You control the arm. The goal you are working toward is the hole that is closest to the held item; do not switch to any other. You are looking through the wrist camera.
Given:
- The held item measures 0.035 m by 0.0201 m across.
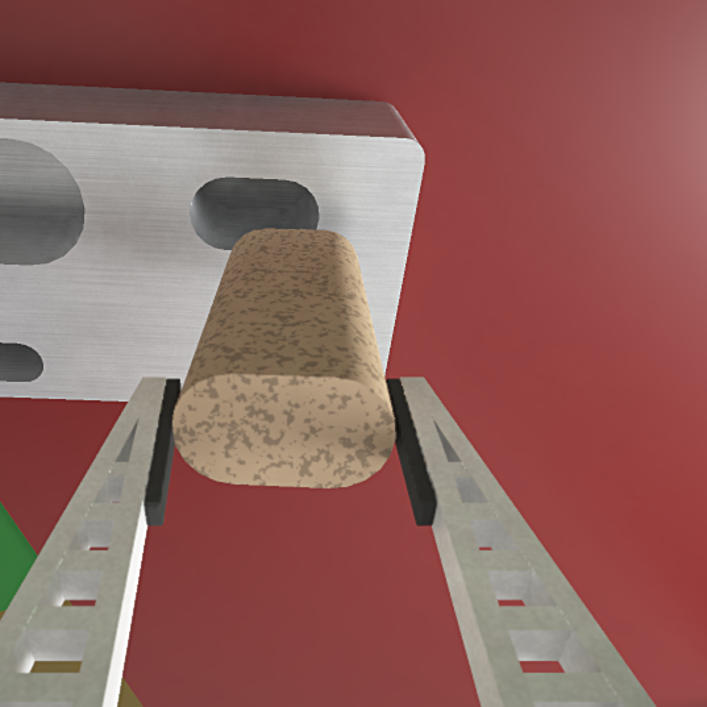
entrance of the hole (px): (254, 216)
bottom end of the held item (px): (293, 265)
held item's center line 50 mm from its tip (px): (288, 338)
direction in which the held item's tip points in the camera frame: [0.07, -0.44, 0.89]
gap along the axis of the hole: 14 mm
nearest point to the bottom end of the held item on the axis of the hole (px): (254, 235)
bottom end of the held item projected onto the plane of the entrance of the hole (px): (291, 244)
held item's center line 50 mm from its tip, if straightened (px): (303, 369)
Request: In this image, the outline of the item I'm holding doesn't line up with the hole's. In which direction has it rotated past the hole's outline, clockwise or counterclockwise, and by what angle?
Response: Counterclockwise, 3°.
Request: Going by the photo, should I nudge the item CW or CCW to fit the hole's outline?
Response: Nudge it 3° CW.
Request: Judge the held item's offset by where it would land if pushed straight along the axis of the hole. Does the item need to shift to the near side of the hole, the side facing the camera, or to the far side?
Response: near
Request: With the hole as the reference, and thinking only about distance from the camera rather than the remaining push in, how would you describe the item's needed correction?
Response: Closer to the camera
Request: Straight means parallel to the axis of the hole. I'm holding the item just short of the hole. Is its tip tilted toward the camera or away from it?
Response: Away from the camera.
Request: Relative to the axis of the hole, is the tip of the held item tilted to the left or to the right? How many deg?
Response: right, 3 degrees
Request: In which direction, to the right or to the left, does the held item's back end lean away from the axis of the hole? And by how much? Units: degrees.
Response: left, 3 degrees
